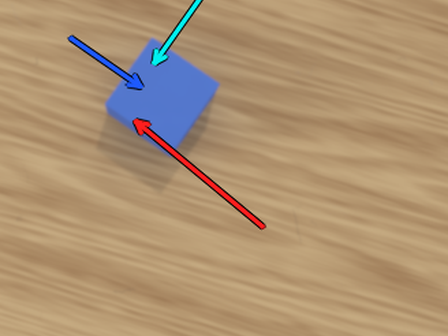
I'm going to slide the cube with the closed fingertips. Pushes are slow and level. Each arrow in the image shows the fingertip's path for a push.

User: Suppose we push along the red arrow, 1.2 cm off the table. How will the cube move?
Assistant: It slides, and turns clockwise by about 45° (seen from above).
